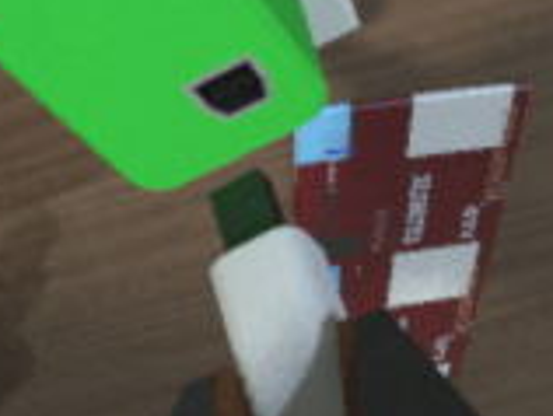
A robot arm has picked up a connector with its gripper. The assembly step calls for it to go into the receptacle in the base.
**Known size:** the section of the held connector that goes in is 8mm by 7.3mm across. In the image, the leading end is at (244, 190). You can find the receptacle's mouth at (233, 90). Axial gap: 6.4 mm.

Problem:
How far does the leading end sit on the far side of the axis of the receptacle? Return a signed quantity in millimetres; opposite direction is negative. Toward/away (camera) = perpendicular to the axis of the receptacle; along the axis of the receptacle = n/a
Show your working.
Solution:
Leading end at (244, 190), receptacle at (233, 90)
Gap along the axis ≈ 6.4 mm
Pushed straight in, it lands at (237, 156)
Its miss has a component of 65.7 px away from the camera
Scale that way ≈ 4.82 px/mm
Offset = 65.7 / 4.82 = 13.6 mm
Answer: +13.6

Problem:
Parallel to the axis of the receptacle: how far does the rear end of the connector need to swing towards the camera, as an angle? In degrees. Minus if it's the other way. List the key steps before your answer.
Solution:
Leading end at (244, 190)
30 mm back along its center line: (304, 375)
If it were straight, that would be at (281, 375)
The difference has a component of 5.5 px away from the camera
At about 3.83 px/mm, that's 5.5 / 3.83 = 1.4 mm
Its rear end leans asin(1.4 / 30) = 3° that way, so its leading end points towards the camera
Answer: +3

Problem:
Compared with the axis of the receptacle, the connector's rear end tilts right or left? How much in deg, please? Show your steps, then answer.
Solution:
Leading end at (244, 190)
30 mm back along its center line: (304, 375)
If it were straight, that would be at (281, 375)
The difference has a component of 21.8 px right
At about 7.99 px/mm, that's 21.8 / 7.99 = 2.7 mm
Its rear end leans asin(2.7 / 30) = 5° that way, so its leading end points left
Answer: Right, 5°
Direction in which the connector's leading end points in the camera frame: [-0.24, -0.82, 0.51]
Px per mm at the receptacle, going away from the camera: 5.1
